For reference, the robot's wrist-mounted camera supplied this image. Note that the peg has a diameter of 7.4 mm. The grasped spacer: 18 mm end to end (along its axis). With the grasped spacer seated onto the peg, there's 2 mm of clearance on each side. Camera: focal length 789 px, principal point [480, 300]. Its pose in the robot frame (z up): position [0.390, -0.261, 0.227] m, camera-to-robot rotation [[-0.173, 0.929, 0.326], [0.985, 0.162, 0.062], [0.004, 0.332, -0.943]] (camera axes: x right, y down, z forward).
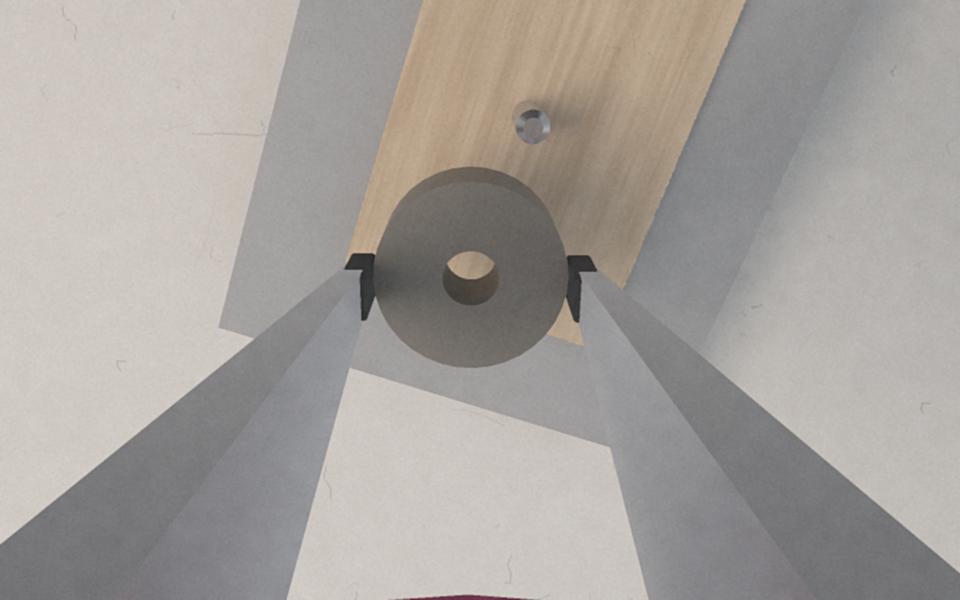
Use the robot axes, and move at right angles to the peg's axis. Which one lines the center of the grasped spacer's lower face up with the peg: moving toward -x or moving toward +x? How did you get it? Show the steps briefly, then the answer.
Move to the right ≈ 13.4 mm, along [-0.17, 0.98, 0.00]
Move toward the bottom of the picture ≈ -27.6 mm, along [0.98, 0.17, 0.00]
x: 13.4 × -0.17 + -27.6 × 0.98 = -29.3 mm
Answer: -x

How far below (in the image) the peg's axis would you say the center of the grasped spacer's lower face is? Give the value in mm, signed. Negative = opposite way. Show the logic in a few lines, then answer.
Leading end at [471, 254], peg at [533, 127]
Gap along the axis ≈ 1.9 mm
Pushed straight on, it lands at [471, 252]
Its miss has a component of 124.2 px toward the bottom of the picture
Scale that way ≈ 4.5 px/mm
Offset = 124.2 / 4.5 = 27.6 mm
Answer: 27.6

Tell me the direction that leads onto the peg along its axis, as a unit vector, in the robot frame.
[0.00, 0.00, -1.00]

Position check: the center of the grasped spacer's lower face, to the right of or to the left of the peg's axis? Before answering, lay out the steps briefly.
Leading end at [471, 254], peg at [533, 127]
Gap along the axis ≈ 1.9 mm
Pushed straight on, it lands at [471, 252]
Its miss has a component of 61.1 px to the left
Scale that way ≈ 4.55 px/mm
Offset = 61.1 / 4.55 = 13.4 mm
Answer: Left

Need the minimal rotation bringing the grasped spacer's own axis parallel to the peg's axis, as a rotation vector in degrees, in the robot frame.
[0, 0, 0]

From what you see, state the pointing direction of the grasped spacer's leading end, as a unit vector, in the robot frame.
[0.00, 0.00, -1.00]
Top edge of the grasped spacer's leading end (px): [470, 166]
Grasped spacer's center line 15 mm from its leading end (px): [470, 274]
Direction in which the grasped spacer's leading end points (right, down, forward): [-0.01, -0.33, 0.94]
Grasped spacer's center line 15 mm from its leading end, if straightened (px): [470, 274]
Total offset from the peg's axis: 30.7 mm
